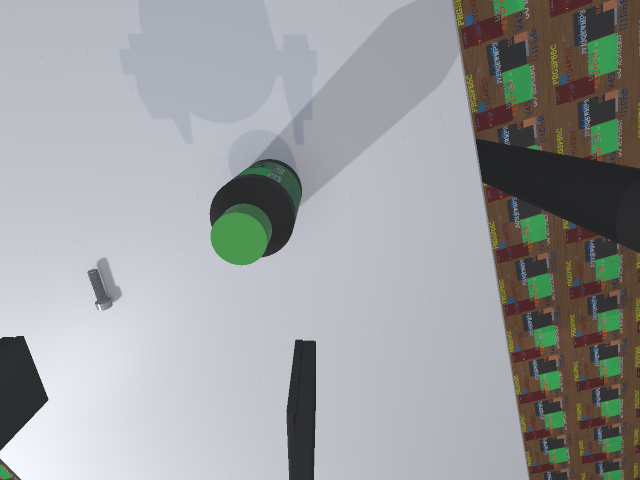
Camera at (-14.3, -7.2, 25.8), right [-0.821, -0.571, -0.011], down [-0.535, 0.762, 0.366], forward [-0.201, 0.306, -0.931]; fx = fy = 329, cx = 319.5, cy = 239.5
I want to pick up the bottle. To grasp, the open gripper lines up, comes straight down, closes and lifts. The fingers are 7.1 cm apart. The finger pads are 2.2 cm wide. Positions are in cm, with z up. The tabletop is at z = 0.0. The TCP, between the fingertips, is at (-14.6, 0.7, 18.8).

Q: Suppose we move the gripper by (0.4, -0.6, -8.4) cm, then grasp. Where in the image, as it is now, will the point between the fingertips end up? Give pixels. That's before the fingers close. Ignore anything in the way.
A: (239, 236)

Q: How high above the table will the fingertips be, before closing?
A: 10.3 cm

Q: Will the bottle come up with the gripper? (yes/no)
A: yes

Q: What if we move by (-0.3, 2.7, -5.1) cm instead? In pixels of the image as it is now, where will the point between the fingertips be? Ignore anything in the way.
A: (197, 326)

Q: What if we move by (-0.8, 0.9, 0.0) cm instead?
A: (179, 402)

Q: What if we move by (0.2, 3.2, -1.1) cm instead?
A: (135, 404)

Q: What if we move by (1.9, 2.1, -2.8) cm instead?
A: (128, 327)

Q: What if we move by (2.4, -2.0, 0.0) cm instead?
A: (110, 269)

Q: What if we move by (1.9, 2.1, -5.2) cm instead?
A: (160, 291)

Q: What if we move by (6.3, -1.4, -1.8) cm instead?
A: (7, 186)
